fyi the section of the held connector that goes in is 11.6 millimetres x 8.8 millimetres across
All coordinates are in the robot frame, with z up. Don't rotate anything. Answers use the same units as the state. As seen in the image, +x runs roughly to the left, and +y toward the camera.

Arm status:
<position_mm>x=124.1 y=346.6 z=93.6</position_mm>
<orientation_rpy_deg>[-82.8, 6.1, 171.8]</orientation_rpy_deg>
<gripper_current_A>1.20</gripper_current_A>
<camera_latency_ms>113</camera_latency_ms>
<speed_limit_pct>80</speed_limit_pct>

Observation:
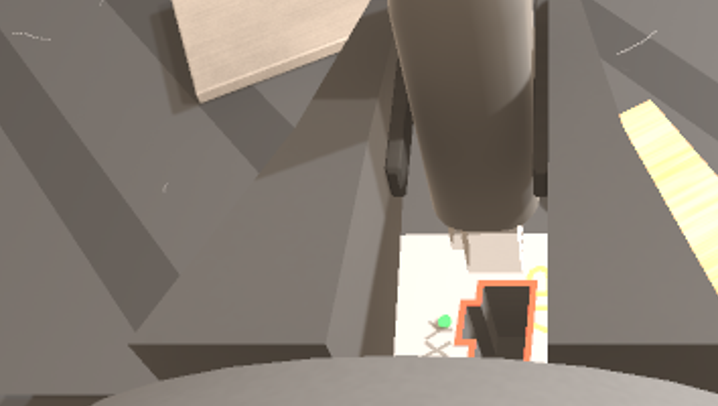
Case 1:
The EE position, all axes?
x=124.1 y=346.6 z=93.6
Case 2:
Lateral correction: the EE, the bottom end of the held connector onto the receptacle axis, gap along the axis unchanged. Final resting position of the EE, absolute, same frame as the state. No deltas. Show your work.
Now at x=124.1 y=346.6 z=93.6
Move by x=2.5 y=-1.4 z=0.0
x: 124.1 + 2.5 = 126.6
y: 346.6 - 1.4 = 345.2
z: 93.6 + 0.0 = 93.6
So: x=126.6 y=345.2 z=93.6
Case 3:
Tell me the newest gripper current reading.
1.20 A
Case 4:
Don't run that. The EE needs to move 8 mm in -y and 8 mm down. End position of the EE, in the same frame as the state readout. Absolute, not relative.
x=124.1 y=338.6 z=85.6
